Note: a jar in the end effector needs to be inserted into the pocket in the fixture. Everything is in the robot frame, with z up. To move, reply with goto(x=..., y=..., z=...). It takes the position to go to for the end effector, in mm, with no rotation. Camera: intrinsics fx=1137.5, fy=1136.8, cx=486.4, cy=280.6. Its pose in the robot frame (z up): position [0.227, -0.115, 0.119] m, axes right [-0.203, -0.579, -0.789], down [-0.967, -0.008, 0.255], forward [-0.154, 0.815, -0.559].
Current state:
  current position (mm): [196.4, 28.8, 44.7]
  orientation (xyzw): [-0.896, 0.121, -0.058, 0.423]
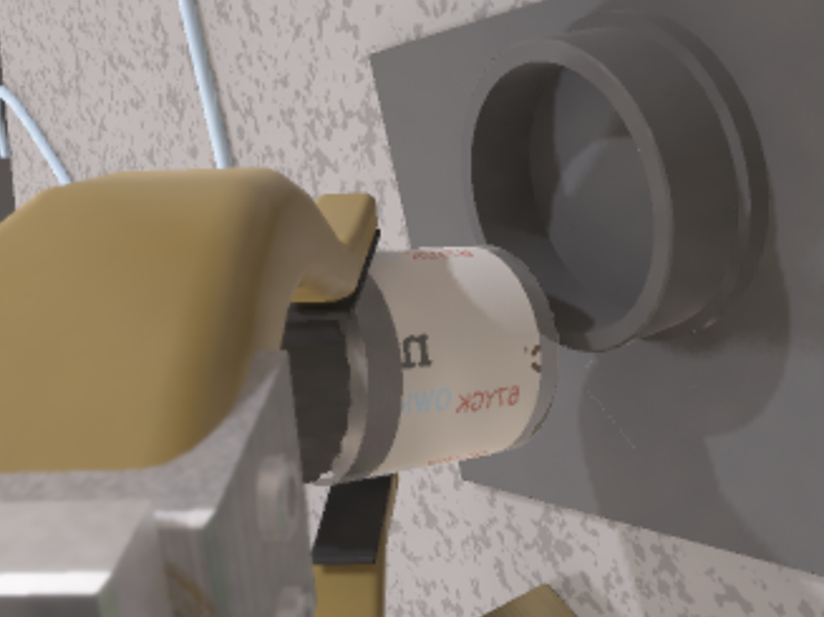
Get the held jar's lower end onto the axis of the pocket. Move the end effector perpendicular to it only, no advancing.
goto(x=217.3, y=15.3, z=44.7)
